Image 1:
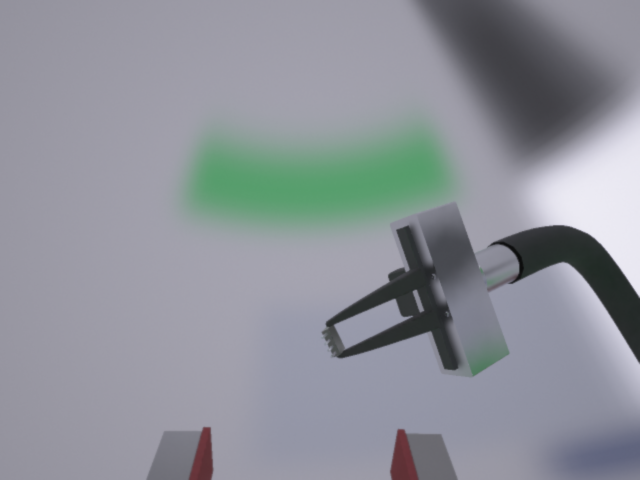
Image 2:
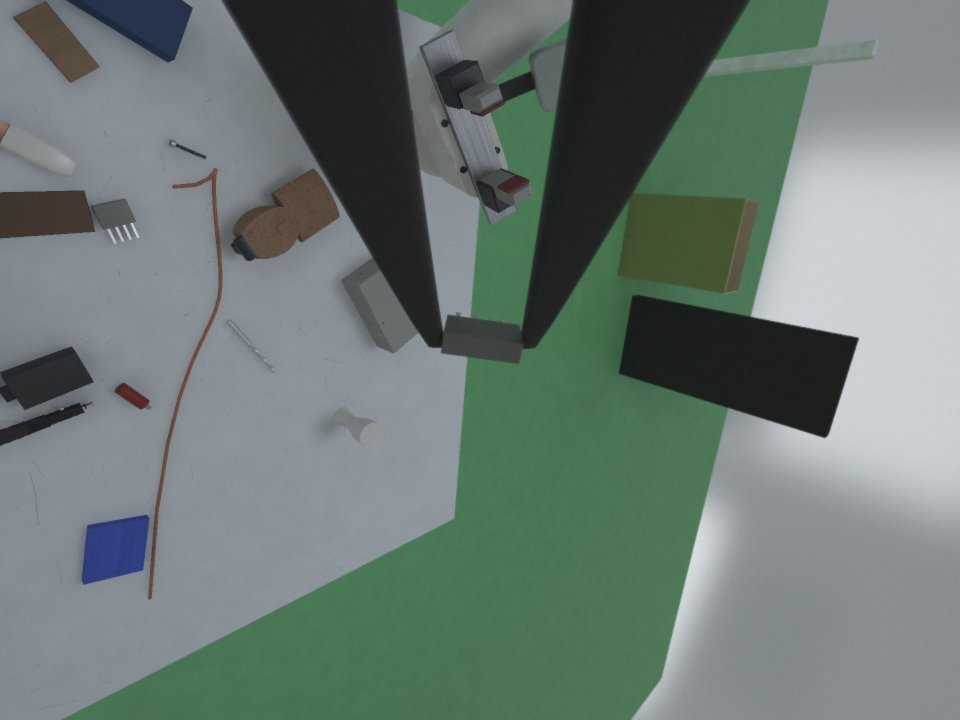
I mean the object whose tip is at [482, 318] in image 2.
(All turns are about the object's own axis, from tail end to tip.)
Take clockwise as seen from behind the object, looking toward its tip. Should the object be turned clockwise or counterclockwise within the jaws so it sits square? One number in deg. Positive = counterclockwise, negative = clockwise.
+8
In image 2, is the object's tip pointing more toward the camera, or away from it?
Away
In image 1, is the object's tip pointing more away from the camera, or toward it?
Toward
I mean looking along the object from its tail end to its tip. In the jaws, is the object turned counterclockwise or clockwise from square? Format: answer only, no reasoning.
Clockwise
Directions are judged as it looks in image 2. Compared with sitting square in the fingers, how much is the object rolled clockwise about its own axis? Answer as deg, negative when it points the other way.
+8
